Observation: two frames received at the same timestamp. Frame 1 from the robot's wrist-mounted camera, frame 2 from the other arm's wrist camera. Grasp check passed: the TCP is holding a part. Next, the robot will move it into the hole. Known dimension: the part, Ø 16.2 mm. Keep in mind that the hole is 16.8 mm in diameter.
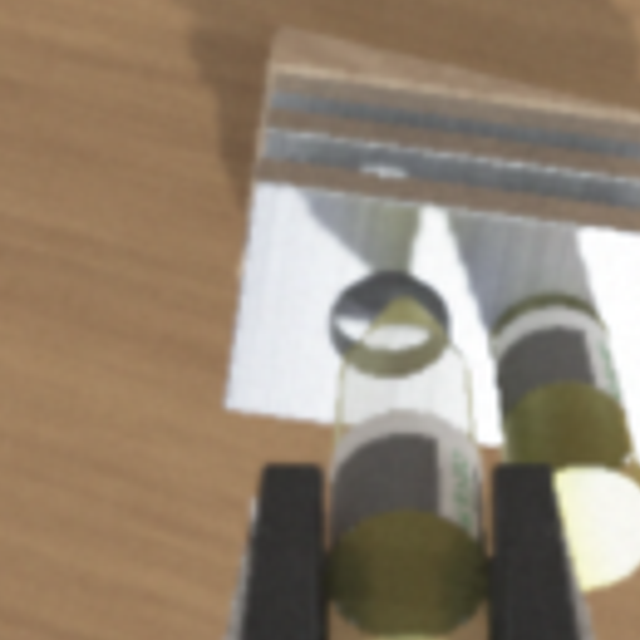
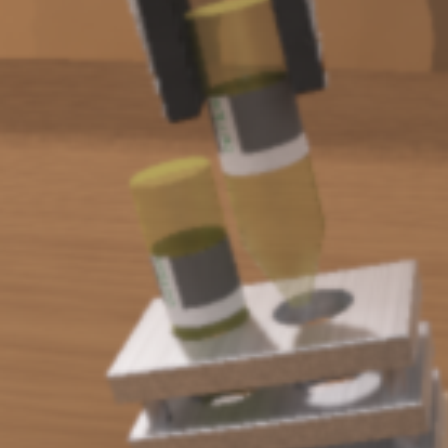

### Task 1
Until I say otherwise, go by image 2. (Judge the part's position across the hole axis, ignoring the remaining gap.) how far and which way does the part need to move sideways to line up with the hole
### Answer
2 mm right
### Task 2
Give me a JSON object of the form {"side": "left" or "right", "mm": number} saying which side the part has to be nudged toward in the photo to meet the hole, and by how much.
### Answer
{"side": "right", "mm": 2}
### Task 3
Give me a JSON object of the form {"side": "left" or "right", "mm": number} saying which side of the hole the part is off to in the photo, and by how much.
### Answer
{"side": "left", "mm": 2}
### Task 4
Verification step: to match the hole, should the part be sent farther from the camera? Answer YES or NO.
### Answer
YES
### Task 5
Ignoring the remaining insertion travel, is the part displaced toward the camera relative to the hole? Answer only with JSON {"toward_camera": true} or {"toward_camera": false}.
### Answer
{"toward_camera": true}
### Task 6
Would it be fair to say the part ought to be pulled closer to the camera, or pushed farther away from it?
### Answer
pushed
